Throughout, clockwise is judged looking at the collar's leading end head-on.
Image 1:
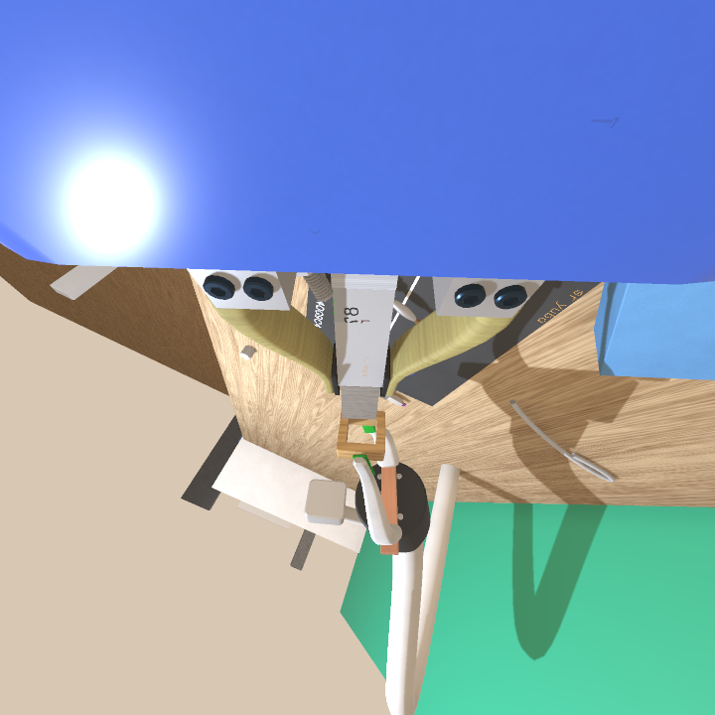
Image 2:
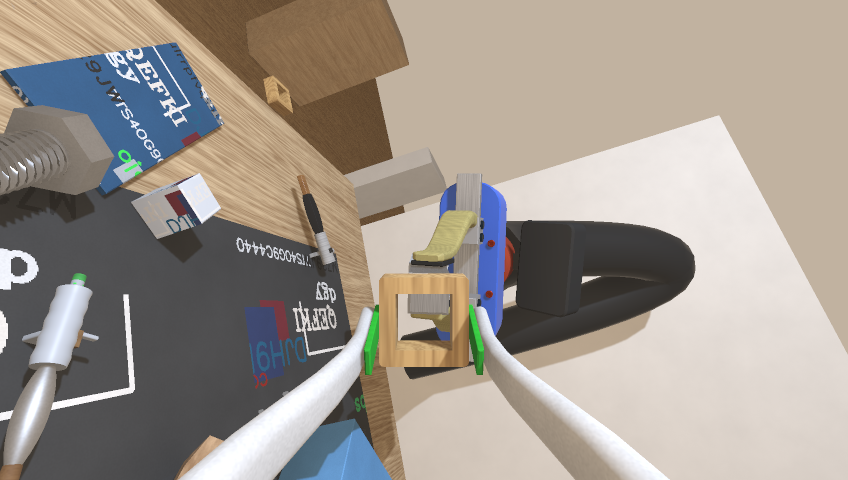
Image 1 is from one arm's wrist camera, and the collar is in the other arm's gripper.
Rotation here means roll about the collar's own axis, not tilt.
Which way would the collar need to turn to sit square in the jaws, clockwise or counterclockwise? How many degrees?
0°
